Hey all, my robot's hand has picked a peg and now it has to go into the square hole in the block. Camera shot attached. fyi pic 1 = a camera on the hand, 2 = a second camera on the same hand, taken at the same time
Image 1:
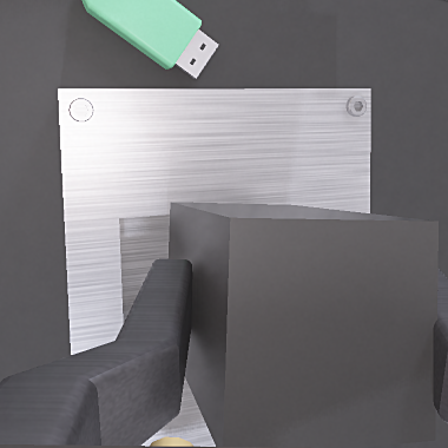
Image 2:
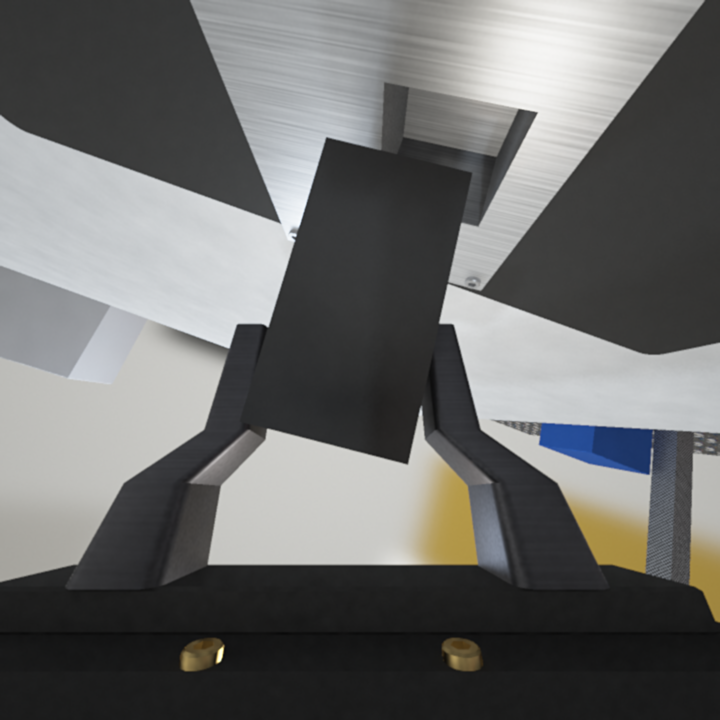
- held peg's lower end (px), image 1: [231, 266]
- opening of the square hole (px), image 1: [182, 273]
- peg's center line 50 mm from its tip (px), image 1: [299, 310]
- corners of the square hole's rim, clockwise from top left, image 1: [119, 218], [238, 209], [240, 323], [123, 340]
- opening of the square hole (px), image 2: [440, 168]
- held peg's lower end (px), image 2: [389, 205]
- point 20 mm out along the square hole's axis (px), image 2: [421, 226]
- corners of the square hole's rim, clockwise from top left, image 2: [384, 82], [538, 111], [478, 226], [378, 202]
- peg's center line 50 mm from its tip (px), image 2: [345, 374]
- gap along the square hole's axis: 12.3 mm
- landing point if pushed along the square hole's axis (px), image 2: [401, 172]
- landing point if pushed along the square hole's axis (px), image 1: [218, 255]

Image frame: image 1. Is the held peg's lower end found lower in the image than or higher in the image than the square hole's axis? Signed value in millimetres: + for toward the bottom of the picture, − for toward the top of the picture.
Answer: -4.2

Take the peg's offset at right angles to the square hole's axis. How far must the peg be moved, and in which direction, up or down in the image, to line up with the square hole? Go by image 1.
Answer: 4.2 mm down

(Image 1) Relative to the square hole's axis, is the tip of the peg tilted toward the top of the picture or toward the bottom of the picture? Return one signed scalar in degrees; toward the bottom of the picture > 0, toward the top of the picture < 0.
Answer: 6

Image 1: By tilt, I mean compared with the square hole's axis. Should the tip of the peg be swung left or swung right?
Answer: It should be swung left.

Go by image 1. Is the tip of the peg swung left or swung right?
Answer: It's swung right.

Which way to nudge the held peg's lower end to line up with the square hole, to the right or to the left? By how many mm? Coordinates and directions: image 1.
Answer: left, 10.6 mm

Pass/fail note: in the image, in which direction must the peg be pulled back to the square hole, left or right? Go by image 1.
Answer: Left

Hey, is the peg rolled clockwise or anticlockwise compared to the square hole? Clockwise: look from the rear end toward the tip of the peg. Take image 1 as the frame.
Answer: clockwise

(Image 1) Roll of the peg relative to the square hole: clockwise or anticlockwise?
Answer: clockwise

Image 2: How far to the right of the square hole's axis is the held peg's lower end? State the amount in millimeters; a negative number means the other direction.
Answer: -10.1

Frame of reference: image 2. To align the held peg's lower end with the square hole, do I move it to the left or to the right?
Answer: right
